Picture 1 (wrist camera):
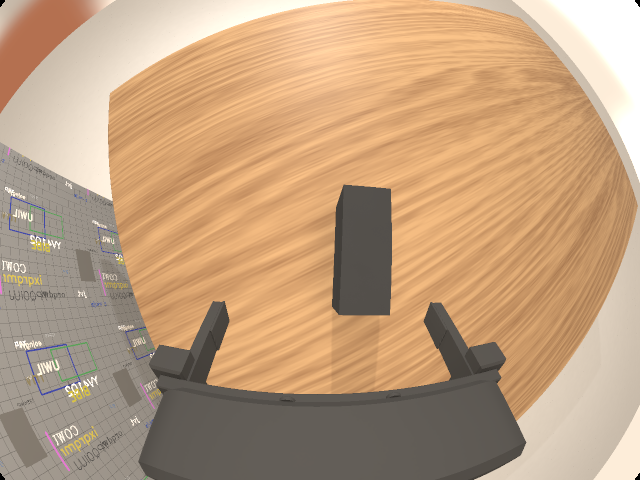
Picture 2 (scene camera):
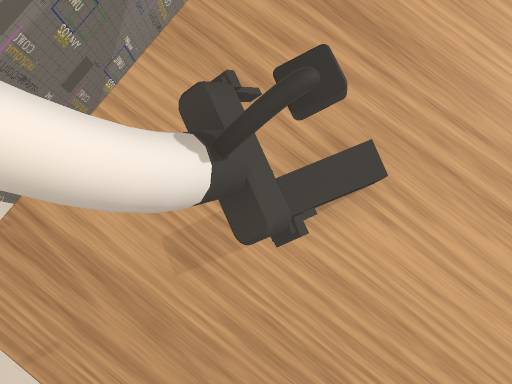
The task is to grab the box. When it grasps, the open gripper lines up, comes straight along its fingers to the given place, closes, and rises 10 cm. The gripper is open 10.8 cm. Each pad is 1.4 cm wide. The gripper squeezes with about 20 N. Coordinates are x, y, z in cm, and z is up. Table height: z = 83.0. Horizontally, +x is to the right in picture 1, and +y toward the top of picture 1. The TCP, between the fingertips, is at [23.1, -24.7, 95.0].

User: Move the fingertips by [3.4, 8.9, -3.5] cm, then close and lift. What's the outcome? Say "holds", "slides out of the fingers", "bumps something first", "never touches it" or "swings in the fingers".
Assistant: never touches it

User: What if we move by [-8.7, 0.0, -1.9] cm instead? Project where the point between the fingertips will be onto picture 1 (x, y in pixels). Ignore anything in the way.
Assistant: [189, 305]

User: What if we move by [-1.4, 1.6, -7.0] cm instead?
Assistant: [305, 283]
